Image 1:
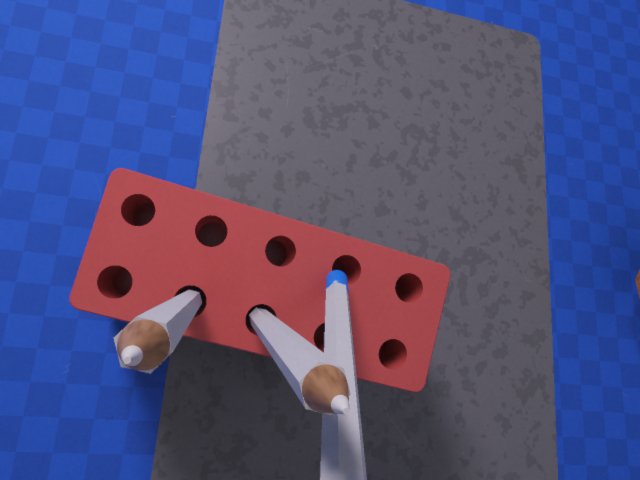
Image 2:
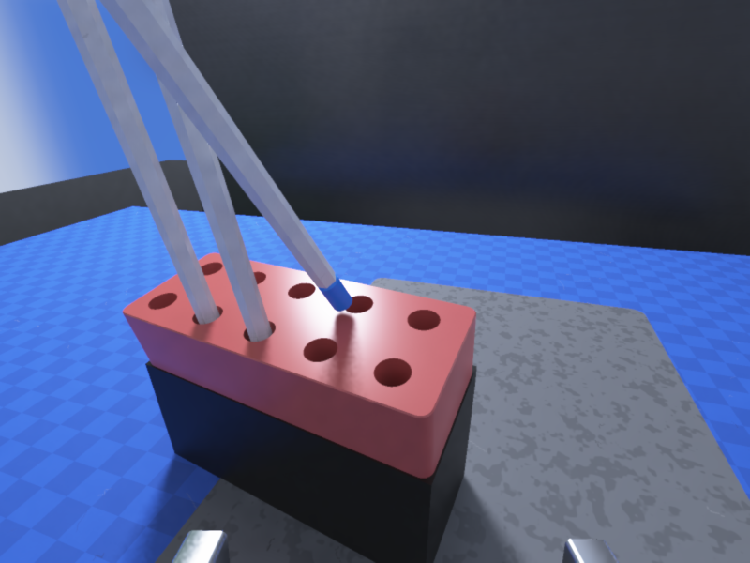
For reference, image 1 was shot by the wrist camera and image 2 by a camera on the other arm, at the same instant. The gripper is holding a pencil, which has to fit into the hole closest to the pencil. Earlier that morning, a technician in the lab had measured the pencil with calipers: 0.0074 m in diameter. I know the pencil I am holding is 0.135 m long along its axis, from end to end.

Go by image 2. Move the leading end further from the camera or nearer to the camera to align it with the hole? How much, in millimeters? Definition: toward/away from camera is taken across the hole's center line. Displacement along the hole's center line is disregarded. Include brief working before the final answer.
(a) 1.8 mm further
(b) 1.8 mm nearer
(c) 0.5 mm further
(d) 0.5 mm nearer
Image 2: leading end at (343, 304), hole at (358, 304)
Image 1: leading end at (336, 279), hole at (346, 269)
Let g be the gap along the axis, d the offset away from image 2's camera, and s the offset to the right in image 2
s ≈ -5.0 mm
In image 2 it looks 0.7 mm out along the axis: 0.8 g + 0.6 d + 0.01 s = 0.7
In image 1 it looks 3.2 mm across the axis (down is positive): -0.96 d - 0.3 s = 3.2
Solving: g = 2.3 mm, d = -1.8 mm
Final answer: a

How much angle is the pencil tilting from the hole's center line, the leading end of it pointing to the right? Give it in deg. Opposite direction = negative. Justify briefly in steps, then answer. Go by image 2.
Leading end at (343, 304)
50 mm back along its center line: (262, 191)
If it were straight, that would be at (319, 157)
The difference has a component of 58.2 px to the left
At about 3.84 px/mm, that's 58.2 / 3.84 = 15.2 mm
Its rear end leans asin(15.2 / 50) = 18° that way, so its leading end points to the right
Final answer: 18

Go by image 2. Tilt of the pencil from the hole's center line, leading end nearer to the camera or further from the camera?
further

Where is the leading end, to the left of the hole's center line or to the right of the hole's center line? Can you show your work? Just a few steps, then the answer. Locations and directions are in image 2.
Leading end at (343, 304), hole at (358, 304)
Gap along the axis ≈ 2.3 mm
Pushed straight in, it lands at (344, 309)
Its miss has a component of 14.5 px to the left
Scale that way ≈ 2.87 px/mm
Offset = 14.5 / 2.87 = 5.1 mm
Final answer: left
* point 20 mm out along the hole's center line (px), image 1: (363, 269)
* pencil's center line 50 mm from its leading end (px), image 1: (338, 341)
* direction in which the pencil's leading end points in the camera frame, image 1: [0.02, -0.23, 0.97]
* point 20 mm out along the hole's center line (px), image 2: (351, 254)
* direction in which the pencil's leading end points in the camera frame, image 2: [0.36, 0.61, 0.71]
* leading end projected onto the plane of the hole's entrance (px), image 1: (335, 279)
